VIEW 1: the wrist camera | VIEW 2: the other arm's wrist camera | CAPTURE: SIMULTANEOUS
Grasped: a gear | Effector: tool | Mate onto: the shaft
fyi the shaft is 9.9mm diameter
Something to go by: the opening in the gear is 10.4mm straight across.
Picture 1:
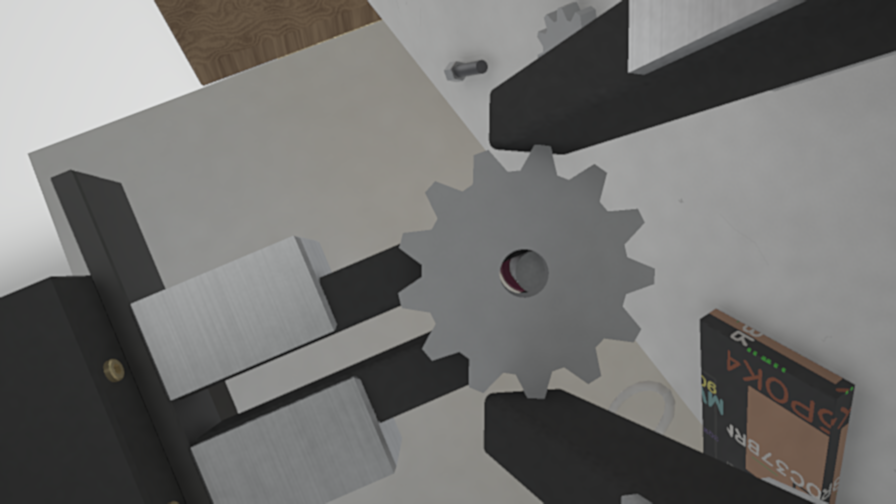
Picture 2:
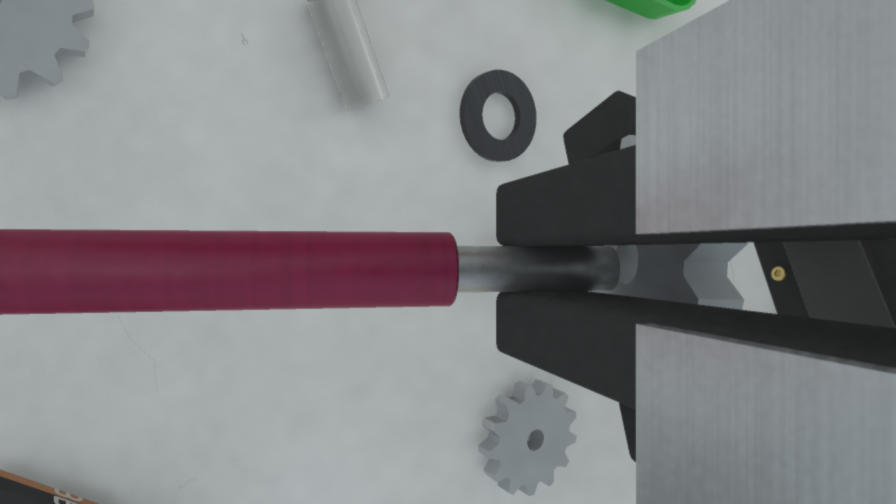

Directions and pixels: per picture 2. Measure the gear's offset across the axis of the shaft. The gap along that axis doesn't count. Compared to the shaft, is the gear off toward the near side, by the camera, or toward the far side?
Toward the near side, 3 mm.
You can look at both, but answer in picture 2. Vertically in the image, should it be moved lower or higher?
Lower
